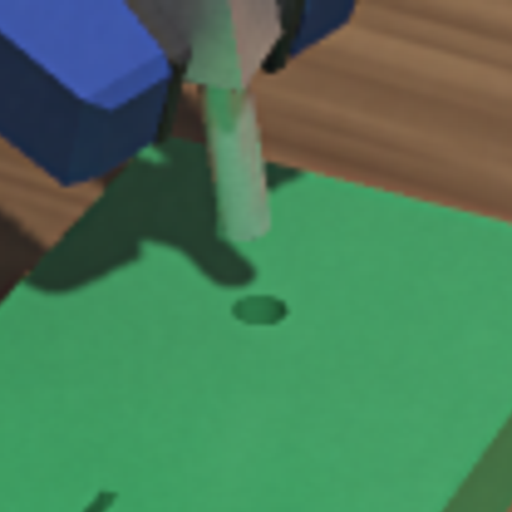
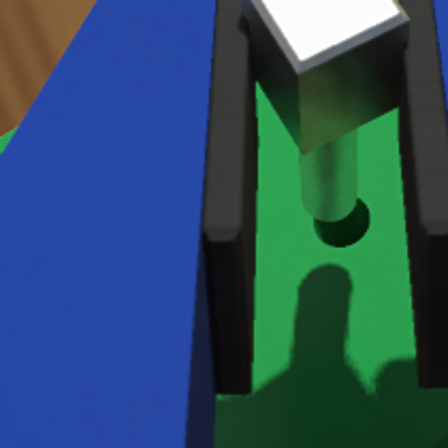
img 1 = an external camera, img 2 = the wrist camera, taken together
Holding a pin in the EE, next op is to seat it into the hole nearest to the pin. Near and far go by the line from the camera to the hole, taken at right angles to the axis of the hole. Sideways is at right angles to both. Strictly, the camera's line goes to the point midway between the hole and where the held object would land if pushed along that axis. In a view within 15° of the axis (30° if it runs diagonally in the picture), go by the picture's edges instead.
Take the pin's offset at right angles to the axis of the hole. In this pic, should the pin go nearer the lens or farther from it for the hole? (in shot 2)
Farther
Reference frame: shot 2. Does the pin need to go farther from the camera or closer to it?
Farther from the camera, by 1 mm.
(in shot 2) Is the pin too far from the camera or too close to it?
Too close to the camera, by 1 mm.
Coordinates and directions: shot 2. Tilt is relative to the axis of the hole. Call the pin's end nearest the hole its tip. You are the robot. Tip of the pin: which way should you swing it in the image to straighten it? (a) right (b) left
a
